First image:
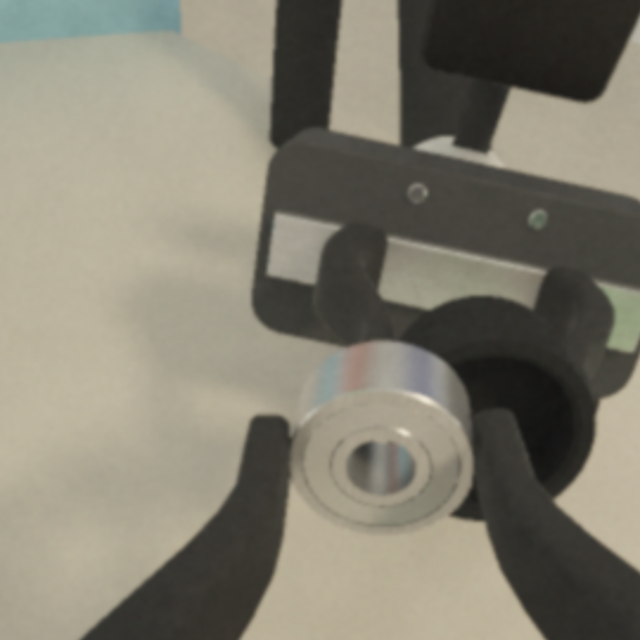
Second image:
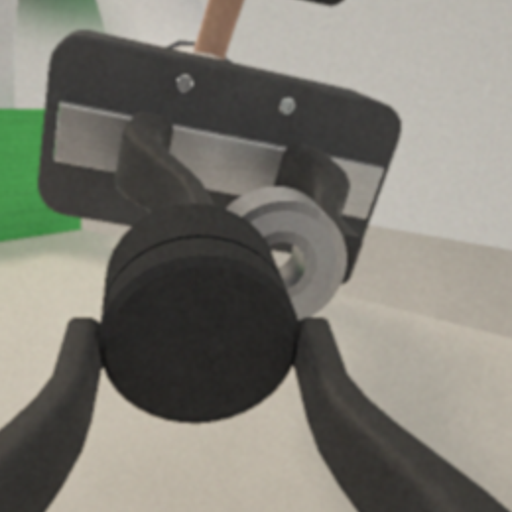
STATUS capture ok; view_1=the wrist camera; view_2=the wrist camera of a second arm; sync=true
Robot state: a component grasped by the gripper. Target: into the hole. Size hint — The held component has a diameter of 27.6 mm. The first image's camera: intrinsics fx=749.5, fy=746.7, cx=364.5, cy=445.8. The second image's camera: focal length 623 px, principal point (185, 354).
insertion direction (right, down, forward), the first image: [0.01, -0.49, 0.87]
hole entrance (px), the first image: (491, 436)
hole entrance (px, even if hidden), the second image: (191, 285)
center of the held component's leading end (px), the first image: (384, 416)
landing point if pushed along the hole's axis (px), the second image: (284, 274)
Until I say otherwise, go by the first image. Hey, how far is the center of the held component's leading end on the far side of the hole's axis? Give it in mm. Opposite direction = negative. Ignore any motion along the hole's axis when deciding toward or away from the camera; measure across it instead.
-8.9
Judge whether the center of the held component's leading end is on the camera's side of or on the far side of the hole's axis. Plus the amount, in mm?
camera's side, 8.9 mm
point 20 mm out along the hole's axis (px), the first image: (509, 501)
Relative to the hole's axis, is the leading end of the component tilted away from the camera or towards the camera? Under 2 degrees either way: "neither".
towards
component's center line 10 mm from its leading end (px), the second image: (272, 252)
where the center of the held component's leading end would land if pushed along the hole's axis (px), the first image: (383, 406)
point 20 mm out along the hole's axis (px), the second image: (185, 245)
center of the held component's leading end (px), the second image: (280, 266)
